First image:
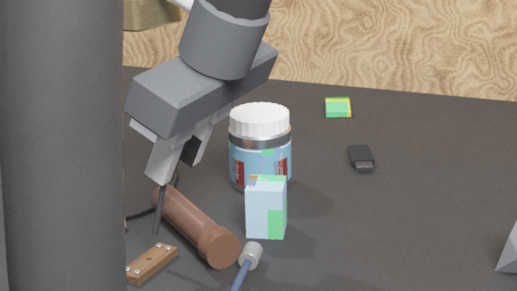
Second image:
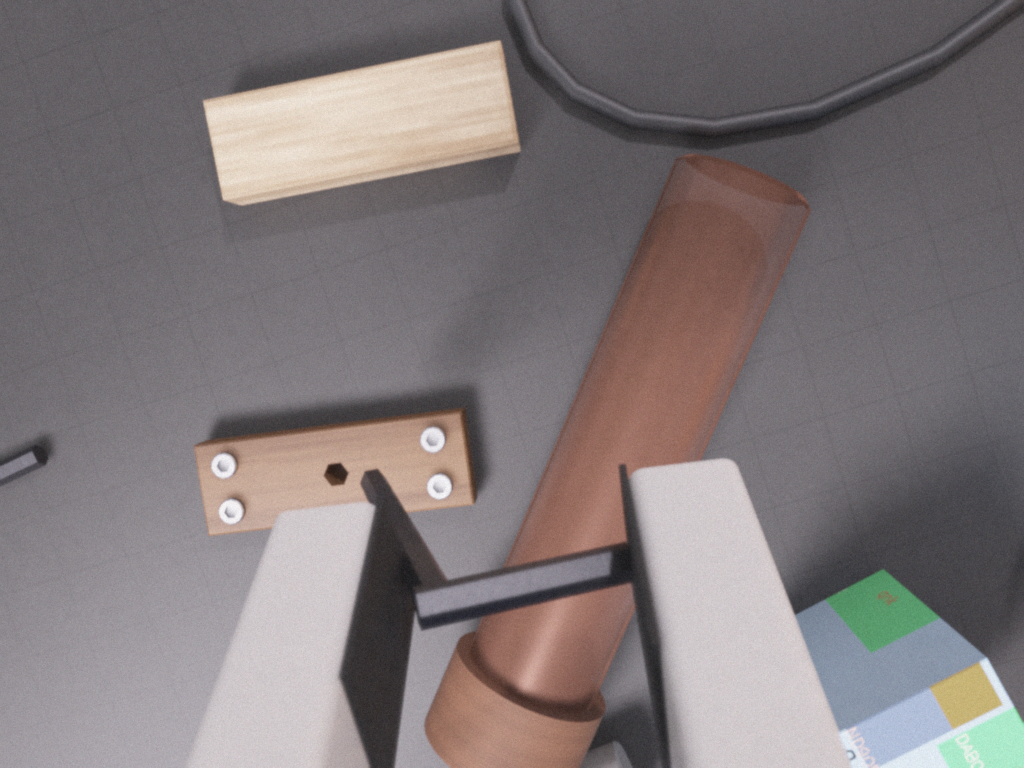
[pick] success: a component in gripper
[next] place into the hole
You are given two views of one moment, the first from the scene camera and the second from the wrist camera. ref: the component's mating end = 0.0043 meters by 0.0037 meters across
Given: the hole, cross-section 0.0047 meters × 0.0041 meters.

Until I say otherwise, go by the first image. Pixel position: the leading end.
(154, 234)
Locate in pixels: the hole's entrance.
(148, 258)
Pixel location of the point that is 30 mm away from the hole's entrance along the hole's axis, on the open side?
(145, 222)
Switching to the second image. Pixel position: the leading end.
(372, 480)
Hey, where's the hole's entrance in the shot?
(336, 474)
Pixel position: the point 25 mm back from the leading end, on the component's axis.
(393, 519)
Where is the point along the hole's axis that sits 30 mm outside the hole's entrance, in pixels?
(283, 514)
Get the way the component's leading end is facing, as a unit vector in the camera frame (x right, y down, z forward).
[-0.26, -0.11, 0.96]
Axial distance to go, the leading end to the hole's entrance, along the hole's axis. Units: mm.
15 mm
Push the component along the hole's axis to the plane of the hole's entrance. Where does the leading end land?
(391, 463)
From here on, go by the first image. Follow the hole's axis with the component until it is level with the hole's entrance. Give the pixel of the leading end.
(156, 252)
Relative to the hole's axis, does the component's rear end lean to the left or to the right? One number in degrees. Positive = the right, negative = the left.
+14
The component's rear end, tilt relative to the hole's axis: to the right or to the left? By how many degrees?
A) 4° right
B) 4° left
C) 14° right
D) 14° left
C
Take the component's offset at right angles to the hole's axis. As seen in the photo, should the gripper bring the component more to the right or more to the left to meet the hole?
It should bring it more to the left.
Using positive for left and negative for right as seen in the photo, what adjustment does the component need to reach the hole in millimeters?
+6 mm
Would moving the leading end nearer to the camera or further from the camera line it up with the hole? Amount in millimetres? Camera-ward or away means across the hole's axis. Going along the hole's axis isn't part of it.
8 mm nearer
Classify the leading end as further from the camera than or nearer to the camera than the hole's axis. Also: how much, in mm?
8 mm further
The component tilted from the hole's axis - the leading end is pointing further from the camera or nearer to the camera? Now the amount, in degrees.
12° nearer
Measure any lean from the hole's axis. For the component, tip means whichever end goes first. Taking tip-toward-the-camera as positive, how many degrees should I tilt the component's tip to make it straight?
-12 degrees
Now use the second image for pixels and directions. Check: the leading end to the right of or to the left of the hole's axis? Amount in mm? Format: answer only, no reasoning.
10 mm right
